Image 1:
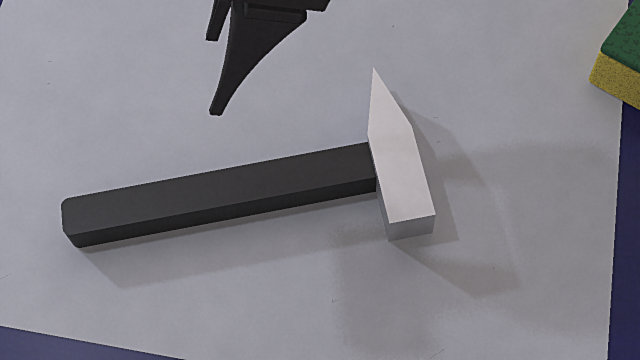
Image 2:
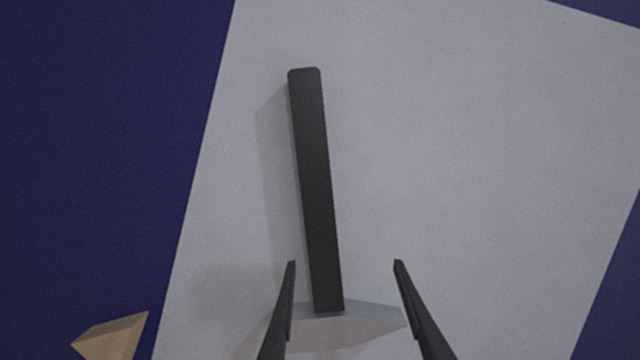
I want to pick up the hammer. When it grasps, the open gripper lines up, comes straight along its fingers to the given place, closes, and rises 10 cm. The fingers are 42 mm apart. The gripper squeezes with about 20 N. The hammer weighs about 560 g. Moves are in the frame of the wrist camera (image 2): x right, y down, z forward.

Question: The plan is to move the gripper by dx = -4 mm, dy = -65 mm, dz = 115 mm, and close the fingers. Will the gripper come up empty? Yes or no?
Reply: Yes
